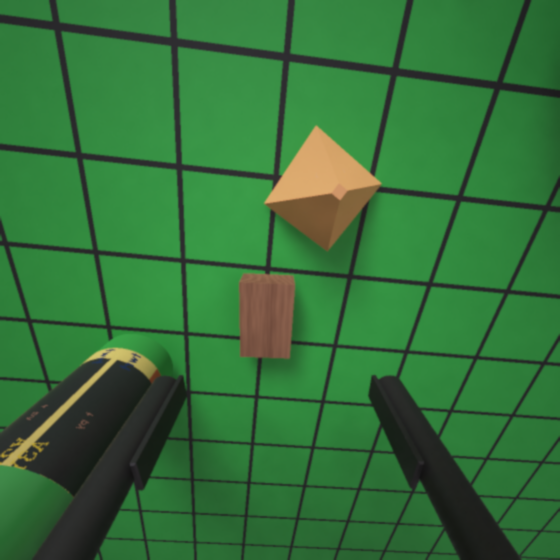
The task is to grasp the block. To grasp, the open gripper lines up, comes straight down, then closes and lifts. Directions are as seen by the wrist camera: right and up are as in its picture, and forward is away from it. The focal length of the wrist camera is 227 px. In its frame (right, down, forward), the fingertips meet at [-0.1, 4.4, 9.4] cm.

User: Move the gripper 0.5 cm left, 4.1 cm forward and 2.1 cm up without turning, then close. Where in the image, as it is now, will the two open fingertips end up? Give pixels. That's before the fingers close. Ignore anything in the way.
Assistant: [205, 318] and [333, 318]

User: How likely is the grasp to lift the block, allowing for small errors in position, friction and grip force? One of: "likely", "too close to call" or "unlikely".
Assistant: likely
